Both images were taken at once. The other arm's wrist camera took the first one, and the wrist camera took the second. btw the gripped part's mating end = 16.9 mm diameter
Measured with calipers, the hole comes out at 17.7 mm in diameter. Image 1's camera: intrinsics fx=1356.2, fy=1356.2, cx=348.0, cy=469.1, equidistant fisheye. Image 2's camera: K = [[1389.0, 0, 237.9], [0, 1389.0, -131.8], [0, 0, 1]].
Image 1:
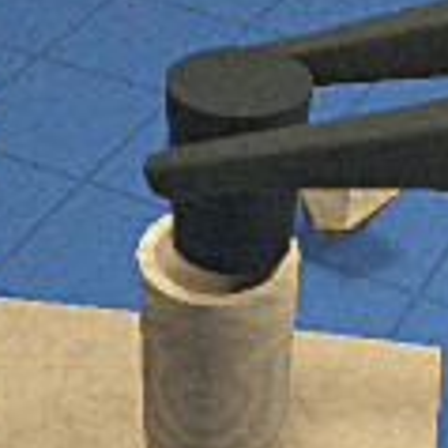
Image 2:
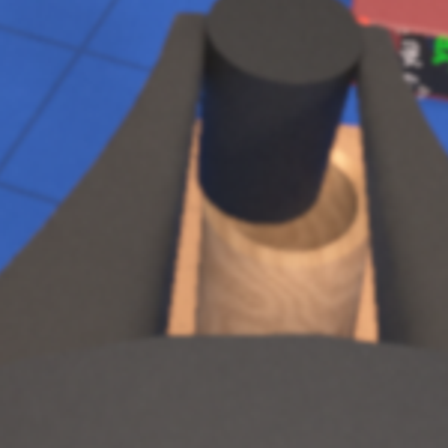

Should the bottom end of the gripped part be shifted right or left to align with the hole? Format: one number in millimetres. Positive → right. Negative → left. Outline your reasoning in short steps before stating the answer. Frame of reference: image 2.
Leading end at x=258, y=176, hole at x=289, y=197
Gap along the axis ≈ 6.0 mm
Pushed straight in, it lands at x=255, y=210
Its miss has a component of 32.1 px left
Scale that way ≈ 7.95 px/mm
Offset = 32.1 / 7.95 = 4.0 mm
So: 4.0

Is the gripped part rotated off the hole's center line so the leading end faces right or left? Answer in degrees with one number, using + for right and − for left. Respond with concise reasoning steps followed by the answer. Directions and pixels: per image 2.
Leading end at x=258, y=176
20 mm back along its center line: x=280, y=54
If it were straight, that would be at x=270, y=53
The difference has a component of 9.9 px right
At about 8.72 px/mm, that's 9.9 / 8.72 = 1.1 mm
Its top leans asin(1.1 / 20) = 3° that way, so its leading end points left
So: -3

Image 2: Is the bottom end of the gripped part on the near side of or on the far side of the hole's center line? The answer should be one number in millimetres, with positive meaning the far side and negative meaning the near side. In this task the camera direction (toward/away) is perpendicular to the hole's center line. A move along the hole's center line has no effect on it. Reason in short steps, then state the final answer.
Image 2: leading end at x=258, y=176, hole at x=289, y=197
Image 1: leading end at x=232, y=239, hole at x=218, y=252
Let g be the gap along the axis, d the offset away from image 2's camera, and s the offset to the right in image 2
s ≈ -4.0 mm
In image 2 it looks 2.0 mm out along the axis: 0.68 g + 0.73 d + 0.01 s = 2.0
In image 1 it looks 1.8 mm across the axis (right is positive): -0.97 d + 0.24 s = 1.8
Solving: g = 6.1 mm, d = -2.8 mm
So: -2.8

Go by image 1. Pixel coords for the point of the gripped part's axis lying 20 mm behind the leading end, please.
x=238, y=107

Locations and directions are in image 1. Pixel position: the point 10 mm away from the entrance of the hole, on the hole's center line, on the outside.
x=219, y=194

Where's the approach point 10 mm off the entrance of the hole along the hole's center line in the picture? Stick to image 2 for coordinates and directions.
x=295, y=140

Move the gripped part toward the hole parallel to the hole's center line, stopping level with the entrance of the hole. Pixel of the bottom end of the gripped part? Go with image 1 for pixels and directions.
x=231, y=274
